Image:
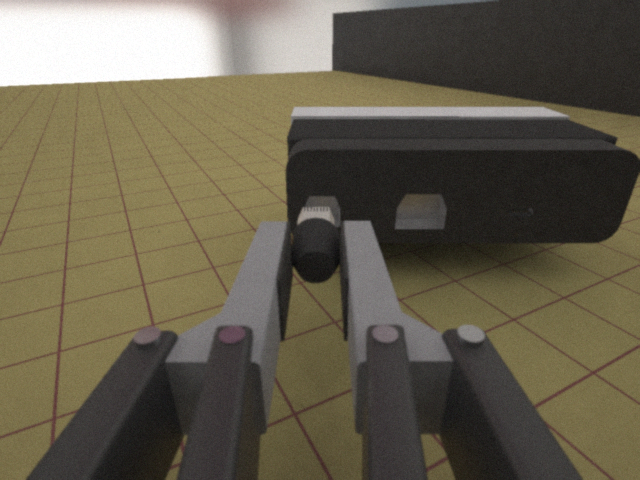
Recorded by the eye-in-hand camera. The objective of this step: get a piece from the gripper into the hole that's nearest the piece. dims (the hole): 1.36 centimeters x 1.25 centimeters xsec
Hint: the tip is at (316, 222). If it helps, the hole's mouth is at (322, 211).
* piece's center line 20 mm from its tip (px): (315, 249)
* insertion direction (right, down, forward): [0.01, -0.45, 0.89]
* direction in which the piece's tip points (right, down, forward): [-0.01, -0.45, 0.89]
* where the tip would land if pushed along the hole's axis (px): (316, 211)
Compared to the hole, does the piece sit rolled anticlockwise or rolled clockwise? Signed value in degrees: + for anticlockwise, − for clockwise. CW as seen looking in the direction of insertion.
1
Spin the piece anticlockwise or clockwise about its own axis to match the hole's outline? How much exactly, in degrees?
clockwise, 1 degree
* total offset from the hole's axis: 2 mm
